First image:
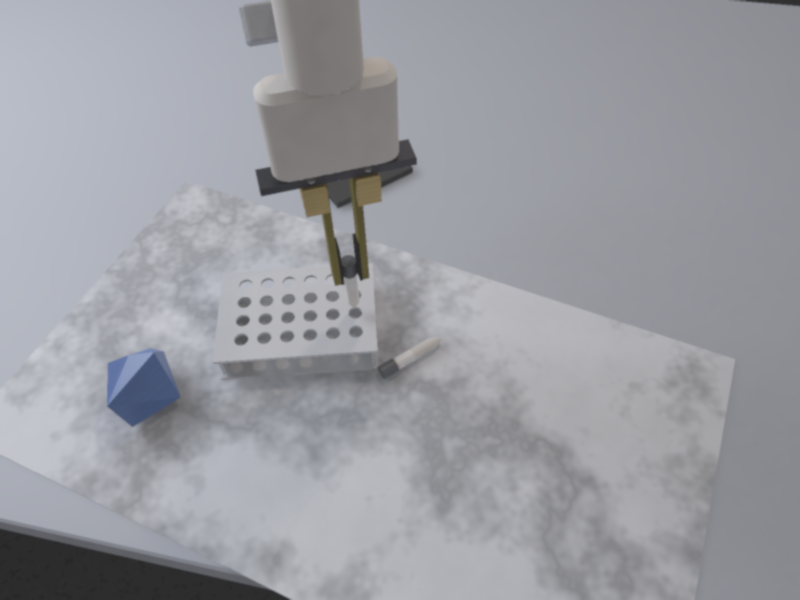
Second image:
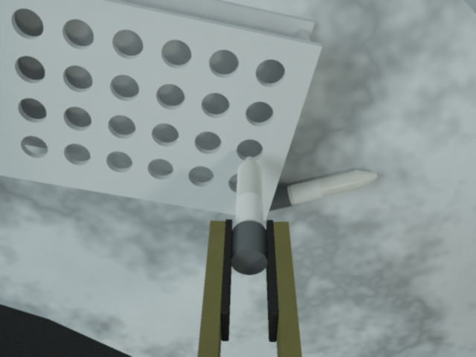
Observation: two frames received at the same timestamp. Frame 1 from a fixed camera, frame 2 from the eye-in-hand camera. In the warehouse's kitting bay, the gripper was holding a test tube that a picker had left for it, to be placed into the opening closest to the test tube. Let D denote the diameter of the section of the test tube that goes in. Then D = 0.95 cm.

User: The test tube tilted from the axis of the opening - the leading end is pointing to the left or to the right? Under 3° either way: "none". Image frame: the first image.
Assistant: none
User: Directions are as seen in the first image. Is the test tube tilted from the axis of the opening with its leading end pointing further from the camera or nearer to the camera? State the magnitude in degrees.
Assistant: 0°
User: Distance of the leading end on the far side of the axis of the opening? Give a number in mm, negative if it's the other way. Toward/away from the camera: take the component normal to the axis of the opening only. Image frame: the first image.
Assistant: 0.6
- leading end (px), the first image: (354, 307)
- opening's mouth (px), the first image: (355, 312)
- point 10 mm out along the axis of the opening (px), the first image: (354, 305)
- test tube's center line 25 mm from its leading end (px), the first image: (351, 287)
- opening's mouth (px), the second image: (249, 150)
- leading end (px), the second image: (249, 158)
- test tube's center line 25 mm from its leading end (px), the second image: (249, 197)
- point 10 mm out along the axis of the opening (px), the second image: (249, 164)
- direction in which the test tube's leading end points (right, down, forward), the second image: [0.02, -0.60, 0.80]
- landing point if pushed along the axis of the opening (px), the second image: (249, 149)
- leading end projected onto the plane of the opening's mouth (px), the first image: (355, 312)
